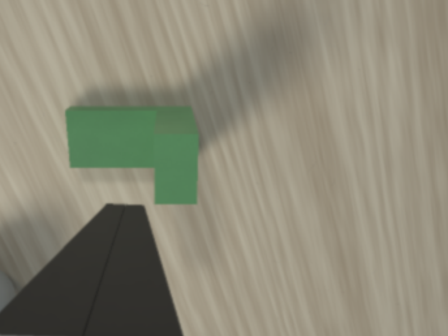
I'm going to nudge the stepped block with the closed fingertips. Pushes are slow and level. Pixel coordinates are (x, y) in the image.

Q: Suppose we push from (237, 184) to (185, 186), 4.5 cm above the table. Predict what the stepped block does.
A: It slides, and turns clockwise by about 10° (seen from above).

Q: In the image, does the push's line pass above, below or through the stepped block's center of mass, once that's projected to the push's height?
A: Below it

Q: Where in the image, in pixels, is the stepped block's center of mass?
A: (152, 145)
